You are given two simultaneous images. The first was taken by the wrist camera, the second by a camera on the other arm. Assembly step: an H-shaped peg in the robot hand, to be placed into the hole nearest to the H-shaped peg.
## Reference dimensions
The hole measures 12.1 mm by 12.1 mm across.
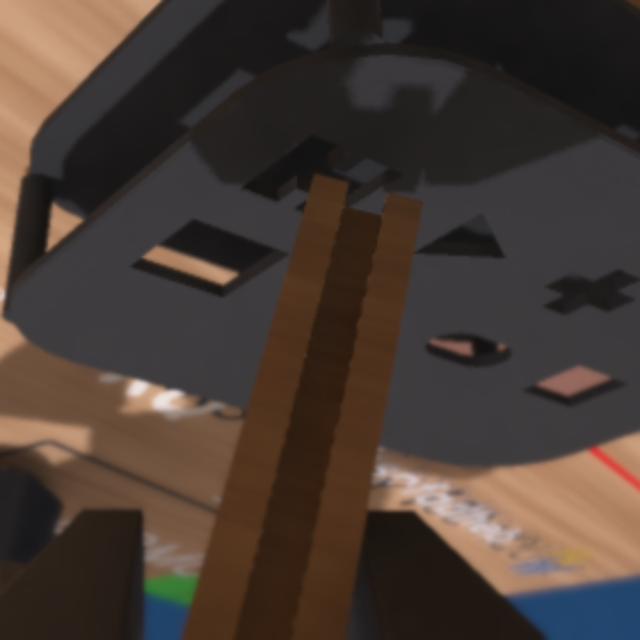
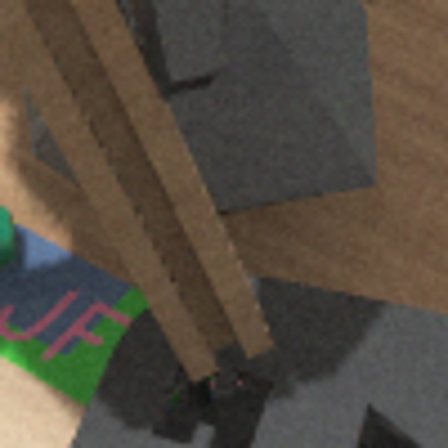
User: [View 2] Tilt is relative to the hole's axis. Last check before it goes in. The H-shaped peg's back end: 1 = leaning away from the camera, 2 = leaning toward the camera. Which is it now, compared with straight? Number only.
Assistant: 1

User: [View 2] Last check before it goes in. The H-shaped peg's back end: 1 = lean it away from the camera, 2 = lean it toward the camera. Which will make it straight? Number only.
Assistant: 2

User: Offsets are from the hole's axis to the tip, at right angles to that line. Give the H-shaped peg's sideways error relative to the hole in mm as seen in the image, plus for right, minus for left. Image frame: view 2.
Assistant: +2 mm

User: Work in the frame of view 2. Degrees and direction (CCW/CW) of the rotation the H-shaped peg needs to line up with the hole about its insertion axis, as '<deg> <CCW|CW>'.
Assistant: 32 CW

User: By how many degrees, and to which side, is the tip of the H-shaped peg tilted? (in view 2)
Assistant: 17° to the right

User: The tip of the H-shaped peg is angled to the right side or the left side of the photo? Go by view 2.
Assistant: It is angled to the right side.

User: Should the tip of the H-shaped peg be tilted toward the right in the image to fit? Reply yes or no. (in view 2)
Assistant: no

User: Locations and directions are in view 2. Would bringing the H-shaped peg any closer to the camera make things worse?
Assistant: No

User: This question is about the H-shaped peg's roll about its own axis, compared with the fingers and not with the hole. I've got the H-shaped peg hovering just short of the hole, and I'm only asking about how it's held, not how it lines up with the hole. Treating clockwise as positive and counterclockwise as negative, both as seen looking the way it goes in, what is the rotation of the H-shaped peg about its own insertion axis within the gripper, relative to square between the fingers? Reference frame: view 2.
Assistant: 4°

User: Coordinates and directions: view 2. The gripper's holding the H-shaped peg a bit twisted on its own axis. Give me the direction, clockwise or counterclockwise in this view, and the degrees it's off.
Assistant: Clockwise, 4°
